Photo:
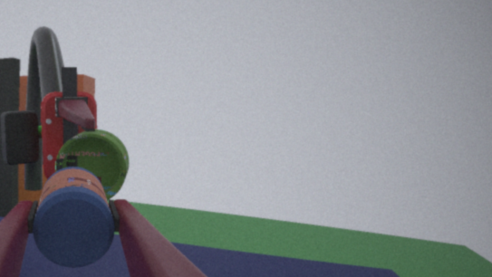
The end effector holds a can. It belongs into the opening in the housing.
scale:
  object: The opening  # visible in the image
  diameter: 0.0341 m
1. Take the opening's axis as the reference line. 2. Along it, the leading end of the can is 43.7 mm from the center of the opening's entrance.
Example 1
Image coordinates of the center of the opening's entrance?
[90, 169]
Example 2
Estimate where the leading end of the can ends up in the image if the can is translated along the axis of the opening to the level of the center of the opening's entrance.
[90, 174]
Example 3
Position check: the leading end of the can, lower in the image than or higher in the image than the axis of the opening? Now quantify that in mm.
lower, 3.0 mm
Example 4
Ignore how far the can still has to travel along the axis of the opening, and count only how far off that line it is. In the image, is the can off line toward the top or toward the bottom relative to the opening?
Toward the bottom
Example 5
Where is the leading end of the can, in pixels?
[73, 196]
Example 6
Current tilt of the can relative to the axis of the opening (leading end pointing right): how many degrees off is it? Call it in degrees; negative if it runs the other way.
-13
